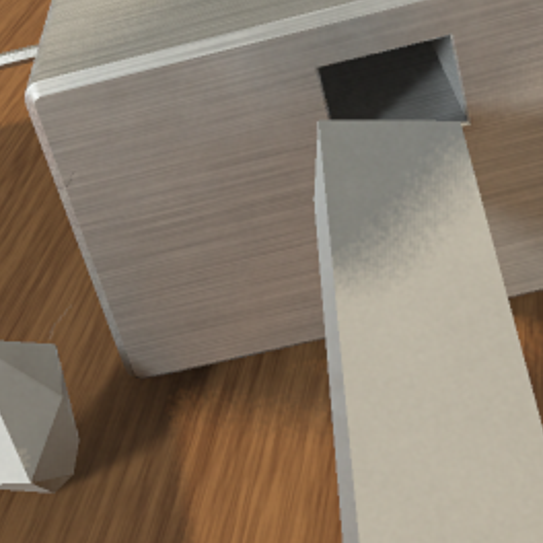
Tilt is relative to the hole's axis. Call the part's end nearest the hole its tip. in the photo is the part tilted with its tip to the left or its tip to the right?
right
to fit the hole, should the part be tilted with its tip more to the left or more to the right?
left
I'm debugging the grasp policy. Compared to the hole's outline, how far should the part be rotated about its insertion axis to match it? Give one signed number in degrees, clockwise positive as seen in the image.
-15°
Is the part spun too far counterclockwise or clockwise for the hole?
Clockwise
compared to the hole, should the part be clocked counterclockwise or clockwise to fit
counterclockwise
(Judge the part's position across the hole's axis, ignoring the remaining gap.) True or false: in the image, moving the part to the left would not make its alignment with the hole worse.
False
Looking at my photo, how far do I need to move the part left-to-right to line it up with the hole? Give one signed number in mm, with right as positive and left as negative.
+4 mm
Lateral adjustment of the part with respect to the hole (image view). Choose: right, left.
Right
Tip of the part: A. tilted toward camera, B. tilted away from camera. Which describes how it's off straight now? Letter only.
A
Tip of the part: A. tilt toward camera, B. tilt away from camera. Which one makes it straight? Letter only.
B
